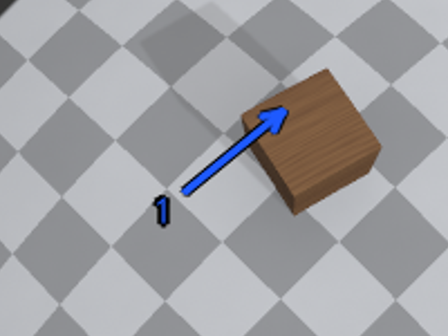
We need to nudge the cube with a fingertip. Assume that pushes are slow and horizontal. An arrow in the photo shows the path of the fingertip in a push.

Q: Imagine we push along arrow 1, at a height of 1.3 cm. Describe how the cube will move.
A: It slides, and turns clockwise by about 50° (seen from above).
